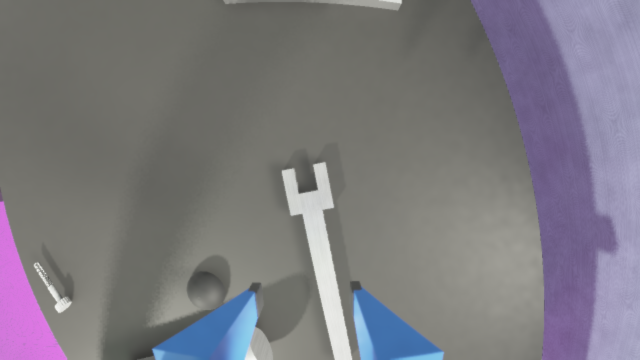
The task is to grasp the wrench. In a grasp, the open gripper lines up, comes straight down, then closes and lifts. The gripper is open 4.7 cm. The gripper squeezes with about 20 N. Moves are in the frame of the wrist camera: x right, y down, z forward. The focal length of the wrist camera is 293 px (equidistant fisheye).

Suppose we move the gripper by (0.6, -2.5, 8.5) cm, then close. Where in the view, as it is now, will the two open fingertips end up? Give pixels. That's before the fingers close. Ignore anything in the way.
(288, 225) and (347, 223)

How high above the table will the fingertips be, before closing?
0.4 cm

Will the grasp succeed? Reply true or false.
true

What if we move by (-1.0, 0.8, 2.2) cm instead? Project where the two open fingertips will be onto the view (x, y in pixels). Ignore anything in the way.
(254, 292) and (329, 292)

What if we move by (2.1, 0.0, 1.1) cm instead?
(302, 288) and (383, 284)

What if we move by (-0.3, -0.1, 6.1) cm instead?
(274, 261) and (337, 260)

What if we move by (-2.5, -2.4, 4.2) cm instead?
(238, 236) and (306, 235)

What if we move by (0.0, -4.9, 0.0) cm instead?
(259, 205) and (351, 203)

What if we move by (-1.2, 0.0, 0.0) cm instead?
(240, 292) and (326, 293)

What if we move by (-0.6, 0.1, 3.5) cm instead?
(263, 276) and (334, 275)
